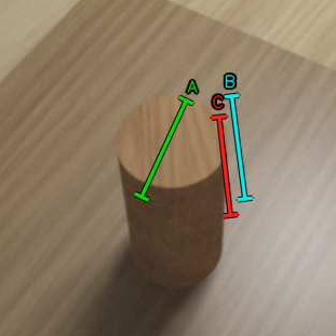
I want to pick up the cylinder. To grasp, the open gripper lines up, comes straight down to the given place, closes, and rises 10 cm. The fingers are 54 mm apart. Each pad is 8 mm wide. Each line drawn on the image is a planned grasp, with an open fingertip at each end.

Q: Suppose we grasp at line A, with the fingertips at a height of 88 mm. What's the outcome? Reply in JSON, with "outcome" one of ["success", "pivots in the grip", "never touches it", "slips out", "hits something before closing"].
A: {"outcome": "success"}
